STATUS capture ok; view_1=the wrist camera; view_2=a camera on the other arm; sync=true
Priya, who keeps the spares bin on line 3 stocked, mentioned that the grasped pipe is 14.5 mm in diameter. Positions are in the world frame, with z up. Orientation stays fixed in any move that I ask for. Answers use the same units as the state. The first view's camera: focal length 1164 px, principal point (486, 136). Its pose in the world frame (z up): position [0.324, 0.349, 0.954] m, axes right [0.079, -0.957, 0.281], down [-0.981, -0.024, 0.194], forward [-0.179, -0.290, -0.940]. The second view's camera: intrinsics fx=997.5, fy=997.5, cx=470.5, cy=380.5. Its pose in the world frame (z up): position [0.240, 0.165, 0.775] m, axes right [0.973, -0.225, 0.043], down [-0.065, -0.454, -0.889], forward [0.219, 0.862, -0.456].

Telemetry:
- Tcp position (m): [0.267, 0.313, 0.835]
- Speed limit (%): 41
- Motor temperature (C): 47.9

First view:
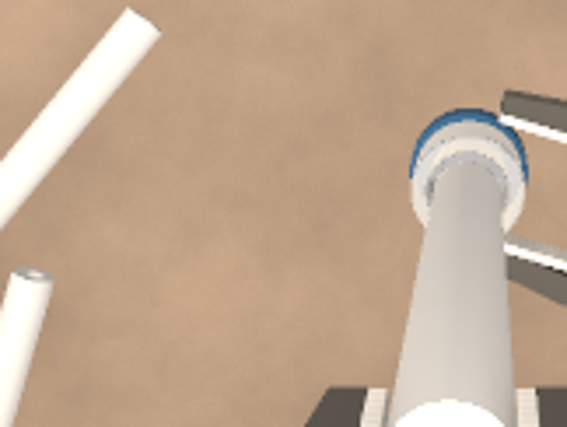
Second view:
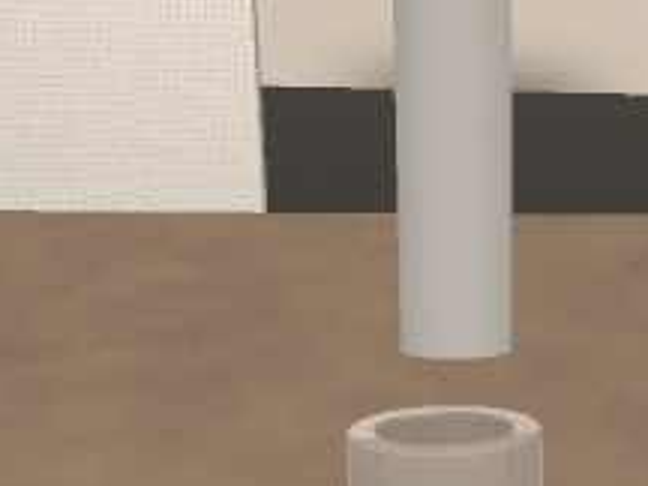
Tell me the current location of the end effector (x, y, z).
[0.267, 0.313, 0.835]
